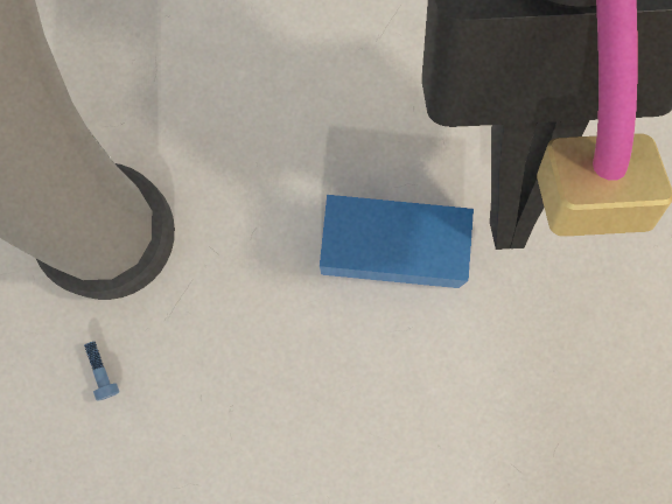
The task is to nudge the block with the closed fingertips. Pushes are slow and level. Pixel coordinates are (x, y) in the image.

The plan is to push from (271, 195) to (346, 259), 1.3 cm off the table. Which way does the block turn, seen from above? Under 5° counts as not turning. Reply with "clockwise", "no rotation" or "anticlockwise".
anticlockwise
